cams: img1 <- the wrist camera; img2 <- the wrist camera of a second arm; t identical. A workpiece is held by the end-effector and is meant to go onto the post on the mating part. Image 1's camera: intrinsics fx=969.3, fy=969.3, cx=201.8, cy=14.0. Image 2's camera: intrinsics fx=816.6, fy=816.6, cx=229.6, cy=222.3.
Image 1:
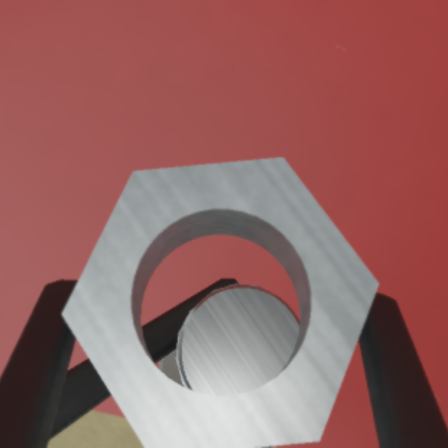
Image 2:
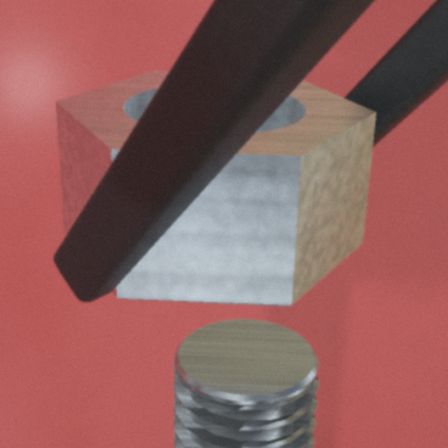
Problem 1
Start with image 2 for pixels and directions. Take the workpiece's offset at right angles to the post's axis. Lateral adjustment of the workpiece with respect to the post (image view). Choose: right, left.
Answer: Right

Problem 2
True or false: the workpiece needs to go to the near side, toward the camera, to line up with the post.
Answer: False
